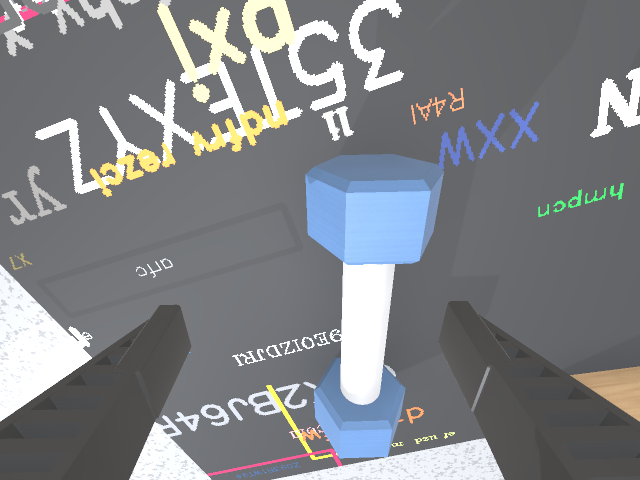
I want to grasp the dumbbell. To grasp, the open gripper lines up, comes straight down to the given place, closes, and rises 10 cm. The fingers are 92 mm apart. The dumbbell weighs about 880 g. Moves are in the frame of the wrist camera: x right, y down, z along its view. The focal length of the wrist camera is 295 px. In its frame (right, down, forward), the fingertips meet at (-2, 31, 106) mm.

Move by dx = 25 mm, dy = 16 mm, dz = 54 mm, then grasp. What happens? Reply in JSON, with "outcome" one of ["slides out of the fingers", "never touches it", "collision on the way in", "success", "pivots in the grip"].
{"outcome": "success"}

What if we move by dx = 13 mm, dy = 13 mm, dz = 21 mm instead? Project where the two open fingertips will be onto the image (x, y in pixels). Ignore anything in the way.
(239, 343) and (452, 340)

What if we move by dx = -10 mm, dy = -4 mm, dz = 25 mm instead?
(190, 301) and (397, 298)

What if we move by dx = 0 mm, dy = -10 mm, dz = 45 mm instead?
(226, 280) and (406, 278)

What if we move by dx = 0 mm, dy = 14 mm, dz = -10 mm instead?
(173, 378) and (454, 373)

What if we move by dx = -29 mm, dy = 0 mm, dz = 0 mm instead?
(106, 326) and (363, 322)

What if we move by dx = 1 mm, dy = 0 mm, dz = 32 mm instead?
(219, 306) and (415, 303)
